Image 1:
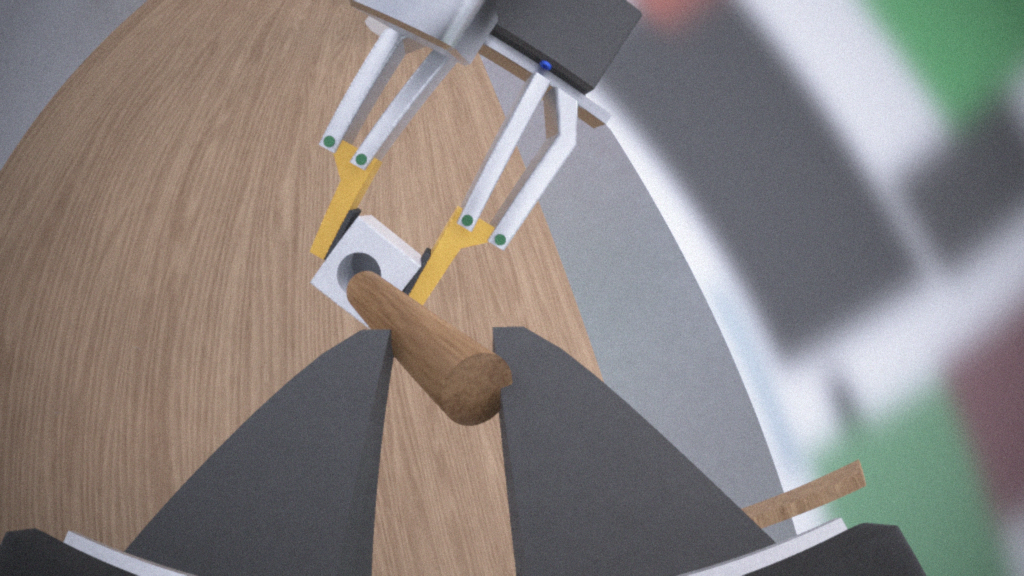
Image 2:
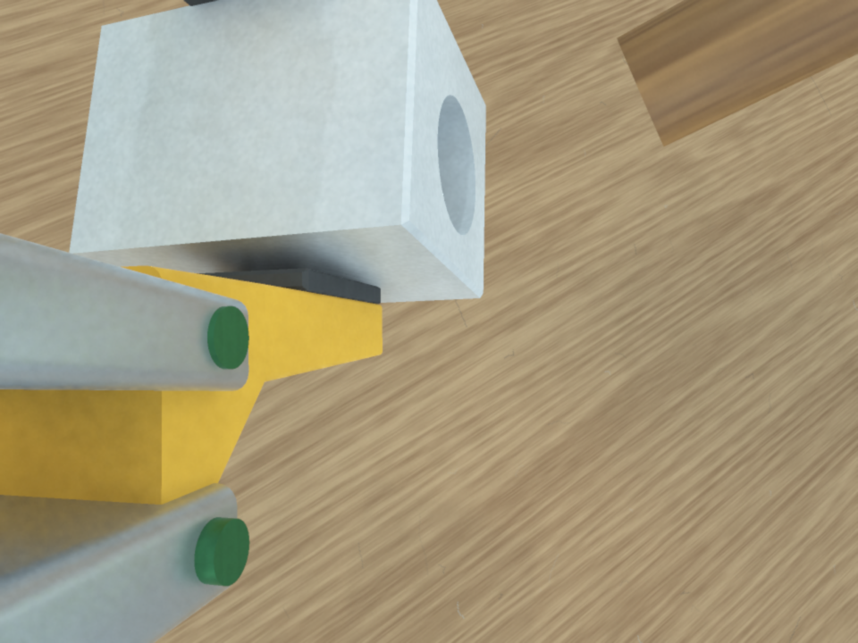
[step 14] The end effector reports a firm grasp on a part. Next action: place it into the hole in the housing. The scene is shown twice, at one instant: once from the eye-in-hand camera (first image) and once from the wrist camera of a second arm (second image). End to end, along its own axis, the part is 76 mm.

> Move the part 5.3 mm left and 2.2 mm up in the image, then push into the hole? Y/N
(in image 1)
No. Swing the part's tail end 20.4° left and 3.1° up in the image, pivoting on its tip. Then make that move, and slide it straight in.
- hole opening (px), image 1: [358, 275]
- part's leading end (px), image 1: [366, 291]
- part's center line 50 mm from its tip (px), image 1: [421, 341]
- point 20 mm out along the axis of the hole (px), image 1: [350, 284]
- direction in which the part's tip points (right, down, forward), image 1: [-0.55, -0.22, 0.81]
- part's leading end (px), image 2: [640, 93]
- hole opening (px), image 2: [458, 166]
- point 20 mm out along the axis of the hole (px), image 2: [627, 147]
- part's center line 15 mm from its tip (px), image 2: [782, 19]
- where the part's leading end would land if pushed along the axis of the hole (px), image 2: [455, 119]
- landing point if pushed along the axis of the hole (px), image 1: [373, 280]
